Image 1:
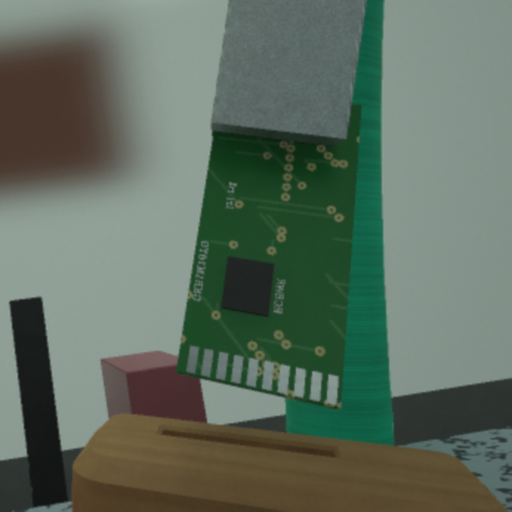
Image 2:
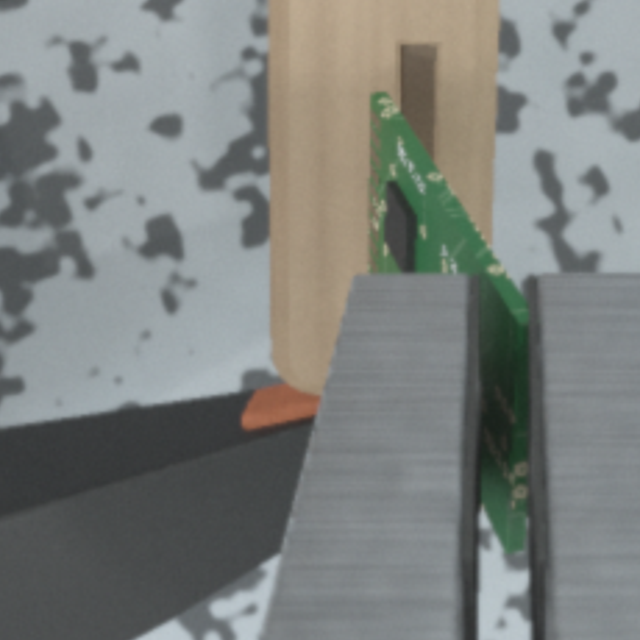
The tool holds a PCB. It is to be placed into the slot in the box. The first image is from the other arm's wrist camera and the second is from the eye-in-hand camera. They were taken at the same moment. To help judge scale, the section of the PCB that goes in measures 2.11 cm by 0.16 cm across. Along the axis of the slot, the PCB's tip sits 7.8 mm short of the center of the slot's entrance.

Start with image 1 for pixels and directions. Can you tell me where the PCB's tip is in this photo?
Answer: (254, 390)
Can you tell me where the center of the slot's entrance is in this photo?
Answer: (244, 440)
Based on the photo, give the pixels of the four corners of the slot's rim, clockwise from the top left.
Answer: (162, 425), (333, 447), (337, 456), (159, 433)
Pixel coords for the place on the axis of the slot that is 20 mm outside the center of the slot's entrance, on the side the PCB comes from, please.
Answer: (245, 295)
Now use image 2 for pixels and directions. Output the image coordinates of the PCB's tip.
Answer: (376, 188)
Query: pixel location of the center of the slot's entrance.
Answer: (416, 153)
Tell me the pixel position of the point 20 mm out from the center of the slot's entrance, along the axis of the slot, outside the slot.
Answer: (406, 220)
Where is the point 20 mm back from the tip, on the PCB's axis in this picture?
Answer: (431, 284)
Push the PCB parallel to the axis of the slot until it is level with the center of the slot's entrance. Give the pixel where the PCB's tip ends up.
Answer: (381, 163)
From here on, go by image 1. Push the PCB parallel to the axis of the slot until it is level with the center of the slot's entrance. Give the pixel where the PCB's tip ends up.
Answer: (254, 450)
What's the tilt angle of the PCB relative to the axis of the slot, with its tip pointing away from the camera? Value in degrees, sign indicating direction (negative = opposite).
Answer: -19
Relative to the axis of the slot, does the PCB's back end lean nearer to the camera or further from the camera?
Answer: Further
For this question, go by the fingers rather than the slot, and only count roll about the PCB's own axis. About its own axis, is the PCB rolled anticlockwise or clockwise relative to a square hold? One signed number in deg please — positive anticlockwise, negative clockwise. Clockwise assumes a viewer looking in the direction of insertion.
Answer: -3
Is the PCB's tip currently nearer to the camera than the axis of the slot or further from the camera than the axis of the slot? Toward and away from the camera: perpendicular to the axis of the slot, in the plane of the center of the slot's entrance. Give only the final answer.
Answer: Nearer
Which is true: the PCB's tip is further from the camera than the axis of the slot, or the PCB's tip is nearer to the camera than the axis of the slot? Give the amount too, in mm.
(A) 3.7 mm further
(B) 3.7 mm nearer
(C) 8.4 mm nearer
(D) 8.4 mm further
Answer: B
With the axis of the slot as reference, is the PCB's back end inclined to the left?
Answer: No
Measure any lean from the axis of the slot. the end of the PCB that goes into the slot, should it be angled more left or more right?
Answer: right
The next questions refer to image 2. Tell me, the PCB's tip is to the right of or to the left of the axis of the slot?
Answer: Left
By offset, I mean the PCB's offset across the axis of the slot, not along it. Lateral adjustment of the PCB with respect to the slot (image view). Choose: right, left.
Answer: Right
